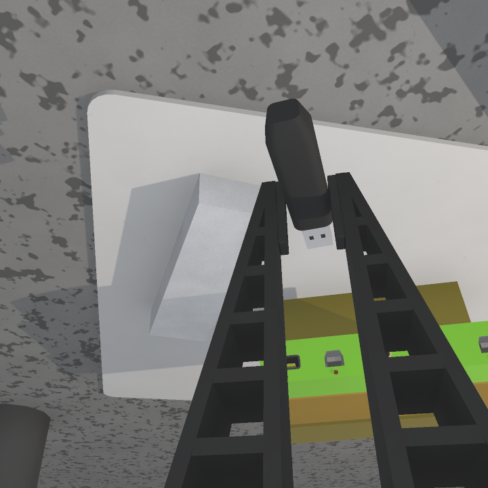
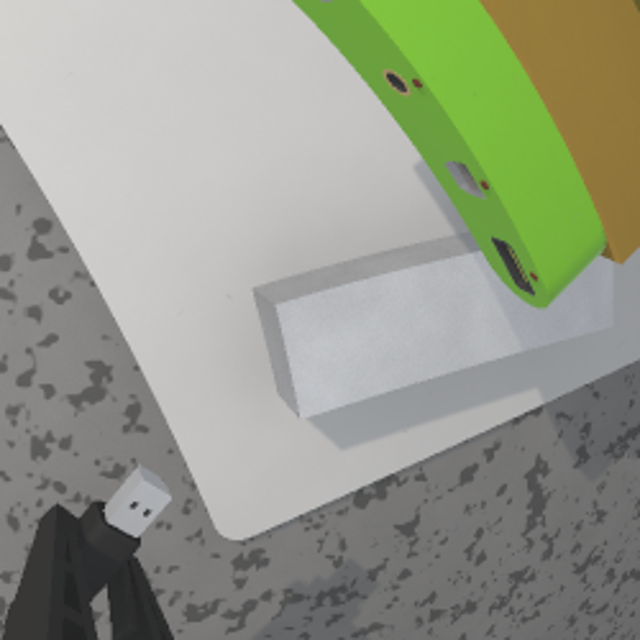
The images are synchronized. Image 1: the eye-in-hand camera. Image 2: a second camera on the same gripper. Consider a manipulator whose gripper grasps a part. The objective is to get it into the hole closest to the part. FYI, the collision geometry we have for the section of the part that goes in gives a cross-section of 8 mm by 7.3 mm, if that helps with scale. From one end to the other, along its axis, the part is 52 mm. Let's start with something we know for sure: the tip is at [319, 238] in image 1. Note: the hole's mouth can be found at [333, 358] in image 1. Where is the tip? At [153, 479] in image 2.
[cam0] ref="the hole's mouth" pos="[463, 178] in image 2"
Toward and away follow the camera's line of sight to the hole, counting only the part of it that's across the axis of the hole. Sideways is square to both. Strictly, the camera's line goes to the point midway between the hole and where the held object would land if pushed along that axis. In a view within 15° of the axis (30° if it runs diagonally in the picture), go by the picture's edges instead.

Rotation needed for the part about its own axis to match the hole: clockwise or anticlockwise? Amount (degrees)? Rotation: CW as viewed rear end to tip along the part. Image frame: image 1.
Anticlockwise, 2°

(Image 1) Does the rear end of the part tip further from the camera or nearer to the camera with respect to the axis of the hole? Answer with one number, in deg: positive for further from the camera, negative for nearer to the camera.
-1

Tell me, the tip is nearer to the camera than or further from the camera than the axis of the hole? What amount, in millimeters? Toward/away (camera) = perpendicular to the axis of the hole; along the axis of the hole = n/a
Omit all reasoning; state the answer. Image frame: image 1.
Further, 2.0 mm

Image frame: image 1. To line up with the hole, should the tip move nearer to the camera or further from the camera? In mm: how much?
Nearer, 2.0 mm

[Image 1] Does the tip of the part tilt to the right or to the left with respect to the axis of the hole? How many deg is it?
Right, 7°

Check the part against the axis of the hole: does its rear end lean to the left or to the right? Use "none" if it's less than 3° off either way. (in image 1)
Left

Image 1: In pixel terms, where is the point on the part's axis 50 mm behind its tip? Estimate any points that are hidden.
[284, 117]

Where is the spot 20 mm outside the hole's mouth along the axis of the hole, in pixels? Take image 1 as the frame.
[332, 339]

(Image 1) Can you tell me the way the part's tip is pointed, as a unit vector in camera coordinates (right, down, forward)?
[0.28, 0.57, 0.77]

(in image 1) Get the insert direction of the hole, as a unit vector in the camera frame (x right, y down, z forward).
[0.17, 0.59, 0.79]

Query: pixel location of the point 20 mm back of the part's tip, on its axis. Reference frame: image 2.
[96, 547]

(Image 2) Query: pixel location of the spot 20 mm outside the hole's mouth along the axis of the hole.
[398, 239]

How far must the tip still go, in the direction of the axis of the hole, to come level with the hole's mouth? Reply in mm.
89.3 mm

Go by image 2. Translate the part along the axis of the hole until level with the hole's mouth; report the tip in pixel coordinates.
[462, 186]

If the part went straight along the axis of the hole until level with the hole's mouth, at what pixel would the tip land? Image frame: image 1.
[328, 354]
